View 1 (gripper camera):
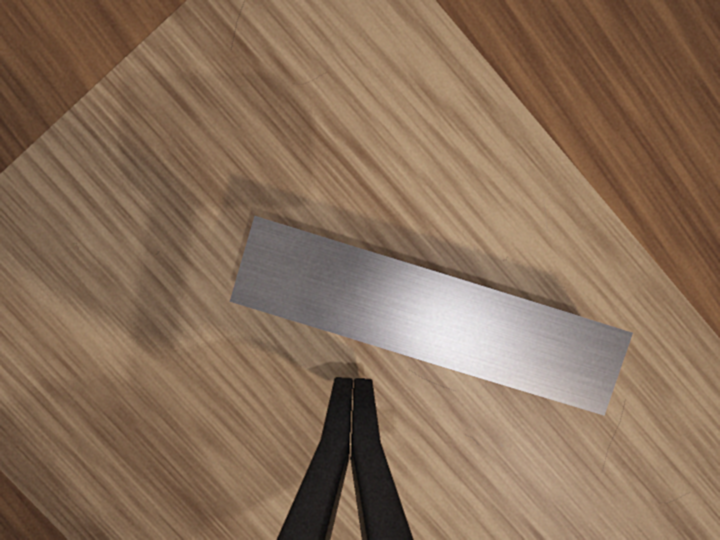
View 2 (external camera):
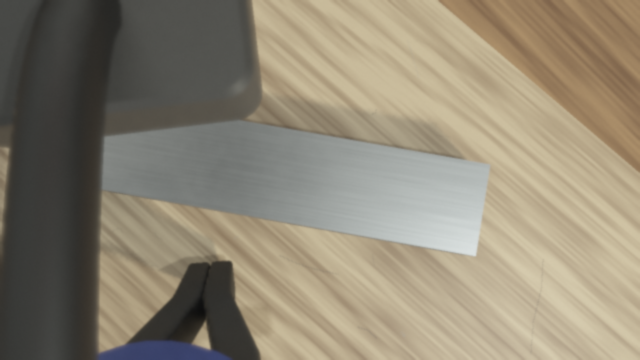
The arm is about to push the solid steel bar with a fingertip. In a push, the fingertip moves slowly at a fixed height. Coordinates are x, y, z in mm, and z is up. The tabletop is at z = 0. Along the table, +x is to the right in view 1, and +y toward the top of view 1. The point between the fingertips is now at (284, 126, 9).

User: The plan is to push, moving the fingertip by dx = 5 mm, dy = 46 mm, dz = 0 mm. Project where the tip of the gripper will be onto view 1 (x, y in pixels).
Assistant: (364, 280)

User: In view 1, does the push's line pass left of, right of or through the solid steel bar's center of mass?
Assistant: Left of it

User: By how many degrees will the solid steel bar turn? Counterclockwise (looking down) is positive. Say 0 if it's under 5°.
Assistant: -21
